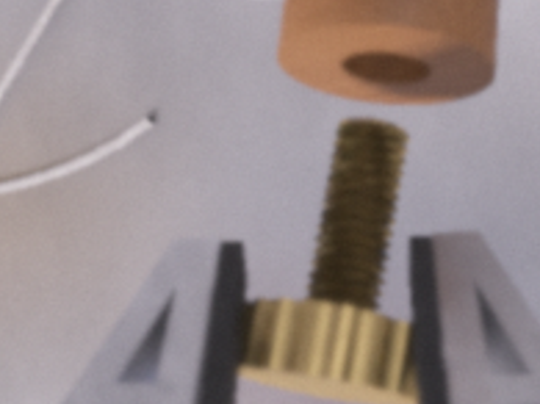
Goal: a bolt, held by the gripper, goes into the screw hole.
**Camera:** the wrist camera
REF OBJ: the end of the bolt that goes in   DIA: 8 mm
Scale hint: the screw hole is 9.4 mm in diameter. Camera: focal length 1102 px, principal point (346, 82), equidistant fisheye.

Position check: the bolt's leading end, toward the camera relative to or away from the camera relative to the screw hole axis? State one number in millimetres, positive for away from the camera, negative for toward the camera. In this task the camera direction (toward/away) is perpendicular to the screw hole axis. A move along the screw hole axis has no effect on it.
3

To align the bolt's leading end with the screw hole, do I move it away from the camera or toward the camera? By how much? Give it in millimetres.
Toward, 3 mm

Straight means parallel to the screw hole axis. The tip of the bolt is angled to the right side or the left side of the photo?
It is angled to the right side.

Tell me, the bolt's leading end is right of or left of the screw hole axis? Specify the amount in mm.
Left, 1 mm

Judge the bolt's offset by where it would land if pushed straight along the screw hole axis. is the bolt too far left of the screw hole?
yes
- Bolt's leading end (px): (373, 130)
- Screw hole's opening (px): (386, 68)
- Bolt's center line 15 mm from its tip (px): (348, 267)
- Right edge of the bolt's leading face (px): (409, 136)
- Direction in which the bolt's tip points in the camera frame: [0.18, -0.91, 0.37]
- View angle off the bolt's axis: 70°
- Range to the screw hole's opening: 11.4 cm
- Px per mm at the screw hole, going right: 9.6
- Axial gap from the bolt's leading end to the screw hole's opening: 6 mm
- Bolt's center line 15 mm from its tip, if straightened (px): (360, 270)
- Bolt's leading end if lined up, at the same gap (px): (381, 120)
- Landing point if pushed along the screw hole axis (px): (378, 79)
